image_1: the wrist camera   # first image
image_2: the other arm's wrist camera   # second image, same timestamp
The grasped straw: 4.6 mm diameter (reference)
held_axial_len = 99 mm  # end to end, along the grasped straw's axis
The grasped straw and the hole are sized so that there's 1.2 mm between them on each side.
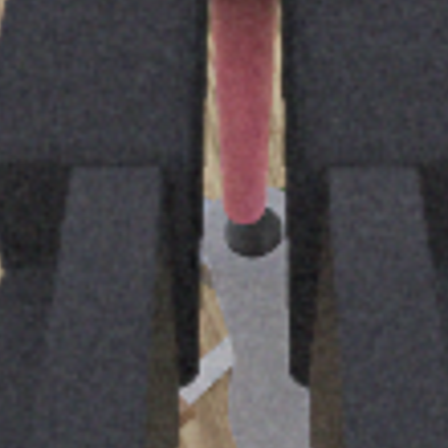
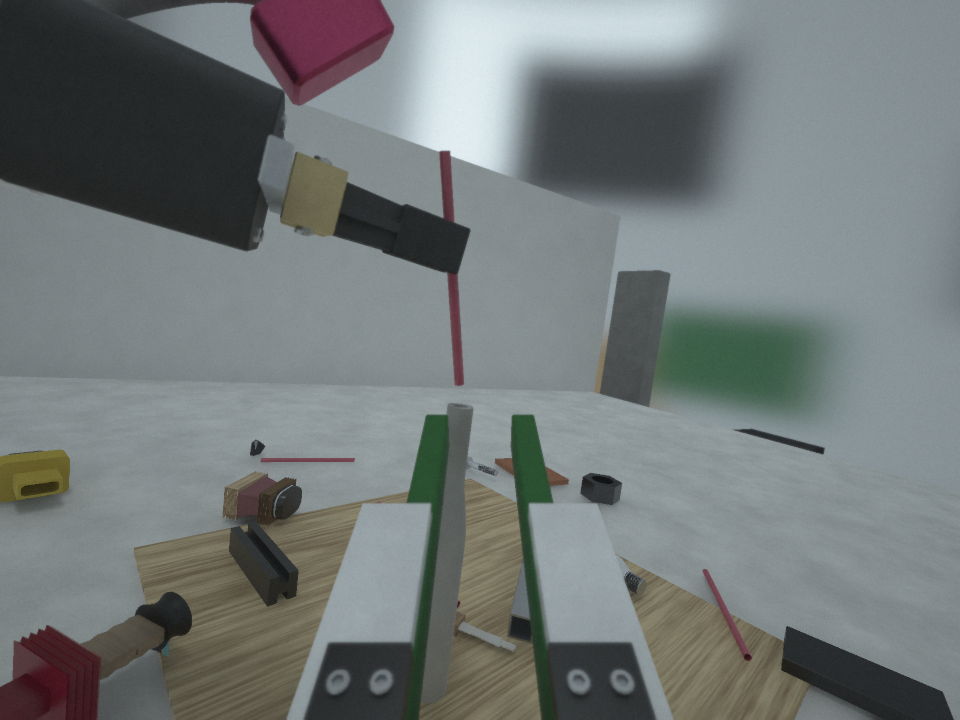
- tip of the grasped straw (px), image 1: (244, 203)
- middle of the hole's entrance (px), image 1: (253, 231)
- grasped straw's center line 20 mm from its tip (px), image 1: (244, 143)
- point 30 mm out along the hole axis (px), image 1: (222, 82)
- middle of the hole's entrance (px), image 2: (460, 405)
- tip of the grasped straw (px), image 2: (459, 384)
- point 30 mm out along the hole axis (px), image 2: (468, 342)
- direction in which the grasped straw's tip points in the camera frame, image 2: [0.05, 0.96, 0.27]
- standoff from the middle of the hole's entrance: 10.2 mm
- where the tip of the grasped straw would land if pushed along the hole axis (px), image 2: (456, 405)
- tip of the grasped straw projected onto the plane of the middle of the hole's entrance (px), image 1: (253, 246)
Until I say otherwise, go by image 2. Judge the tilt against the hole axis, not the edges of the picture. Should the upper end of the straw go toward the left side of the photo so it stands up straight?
No
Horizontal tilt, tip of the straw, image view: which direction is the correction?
Left
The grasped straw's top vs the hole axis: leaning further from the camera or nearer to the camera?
nearer
